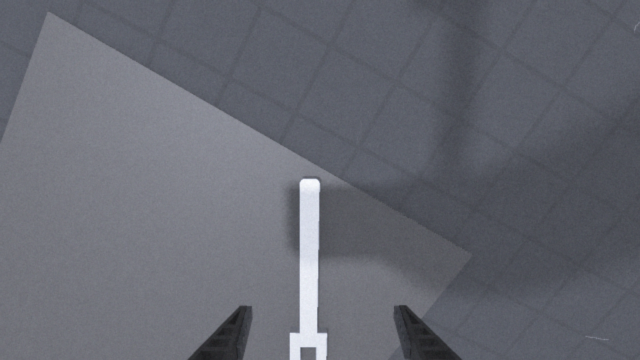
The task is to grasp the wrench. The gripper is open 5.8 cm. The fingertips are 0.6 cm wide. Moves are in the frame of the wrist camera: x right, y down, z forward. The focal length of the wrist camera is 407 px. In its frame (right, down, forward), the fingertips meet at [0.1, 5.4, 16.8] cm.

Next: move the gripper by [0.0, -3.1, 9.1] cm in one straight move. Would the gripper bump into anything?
No

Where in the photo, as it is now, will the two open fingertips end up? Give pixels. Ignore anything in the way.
[275, 216] and [367, 216]
